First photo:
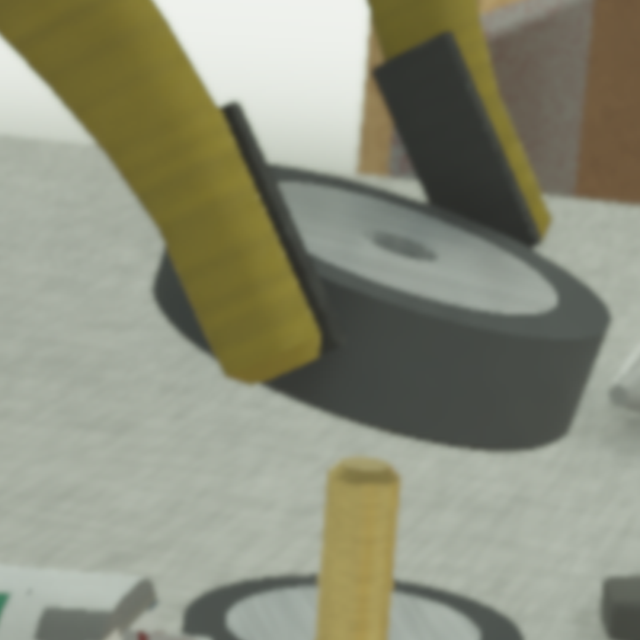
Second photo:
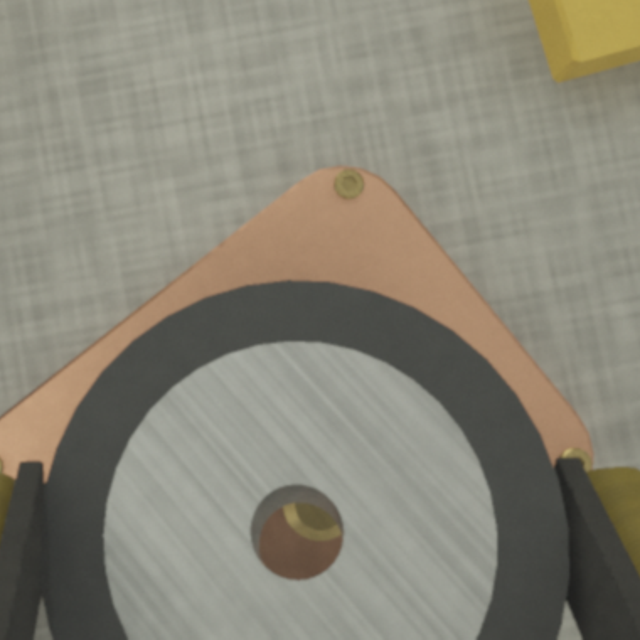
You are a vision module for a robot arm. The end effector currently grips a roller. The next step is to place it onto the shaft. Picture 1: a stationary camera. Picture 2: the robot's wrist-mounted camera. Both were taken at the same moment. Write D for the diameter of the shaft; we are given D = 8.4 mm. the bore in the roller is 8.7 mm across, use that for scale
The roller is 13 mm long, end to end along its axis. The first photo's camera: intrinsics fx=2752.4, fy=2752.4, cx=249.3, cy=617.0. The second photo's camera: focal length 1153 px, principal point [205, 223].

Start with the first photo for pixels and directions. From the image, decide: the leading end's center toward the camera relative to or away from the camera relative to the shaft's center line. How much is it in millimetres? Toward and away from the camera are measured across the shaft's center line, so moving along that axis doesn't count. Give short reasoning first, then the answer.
Leading end at [360, 358], shaft at [365, 463]
Gap along the axis ≈ 10.9 mm
Pushed straight on, it lands at [353, 454]
Its miss has a component of 8.1 px away from the camera
Scale that way ≈ 2.36 px/mm
Offset = 8.1 / 2.36 = 3.4 mm
Final answer: away, 3.4 mm
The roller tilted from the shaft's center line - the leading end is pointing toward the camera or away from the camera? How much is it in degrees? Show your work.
If it were straight, the roller would be seen about 77° from end-on
It's seen about 74° from end-on
Its back end leans 77 - 74 = 3° toward the camera, so its leading end points away from the camera
Final answer: away, 3 degrees
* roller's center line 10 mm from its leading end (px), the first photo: [389, 274]
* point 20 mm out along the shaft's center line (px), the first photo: [378, 284]
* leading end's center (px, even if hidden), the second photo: [300, 545]
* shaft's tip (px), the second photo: [320, 504]
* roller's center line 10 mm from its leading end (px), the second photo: [298, 535]
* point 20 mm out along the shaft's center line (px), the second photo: [330, 532]
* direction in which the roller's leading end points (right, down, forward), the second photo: [0.10, 0.35, 0.93]
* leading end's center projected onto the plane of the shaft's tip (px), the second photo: [297, 528]
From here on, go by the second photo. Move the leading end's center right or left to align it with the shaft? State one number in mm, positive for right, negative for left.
2.5
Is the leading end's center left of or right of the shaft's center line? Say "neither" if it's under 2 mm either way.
left
